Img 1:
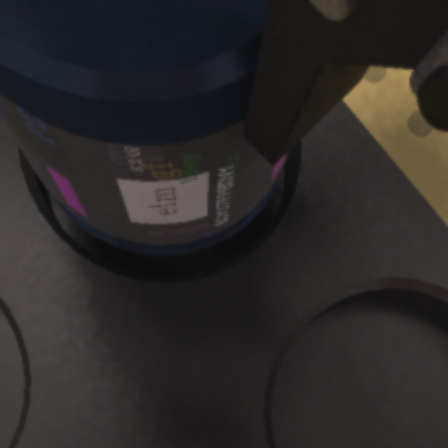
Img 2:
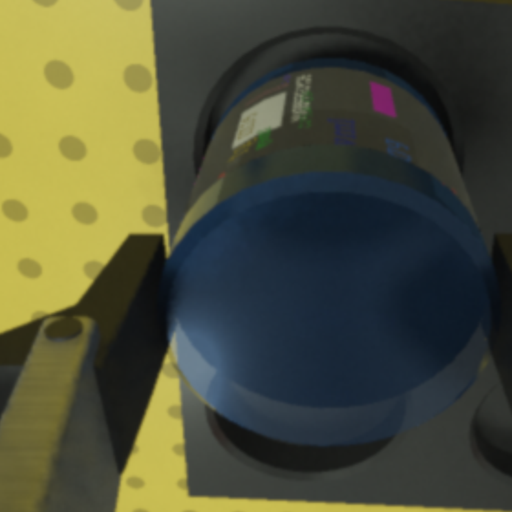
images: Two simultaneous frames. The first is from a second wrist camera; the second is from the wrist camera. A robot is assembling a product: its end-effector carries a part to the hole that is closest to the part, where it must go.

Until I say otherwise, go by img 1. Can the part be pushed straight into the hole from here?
Yes. It's lined up and straight, so slide it straight in.
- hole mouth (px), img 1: (162, 142)
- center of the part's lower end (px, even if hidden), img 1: (160, 130)
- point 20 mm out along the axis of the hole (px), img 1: (155, 85)
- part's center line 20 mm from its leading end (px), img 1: (152, 68)
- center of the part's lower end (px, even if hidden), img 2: (329, 177)
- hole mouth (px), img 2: (328, 167)
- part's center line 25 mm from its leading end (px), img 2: (329, 233)
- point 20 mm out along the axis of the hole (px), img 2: (328, 208)
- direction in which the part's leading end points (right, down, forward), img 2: [0.00, -0.58, 0.82]
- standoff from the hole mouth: 5.1 mm
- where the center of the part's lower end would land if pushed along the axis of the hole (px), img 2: (329, 168)
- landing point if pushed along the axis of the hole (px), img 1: (162, 143)
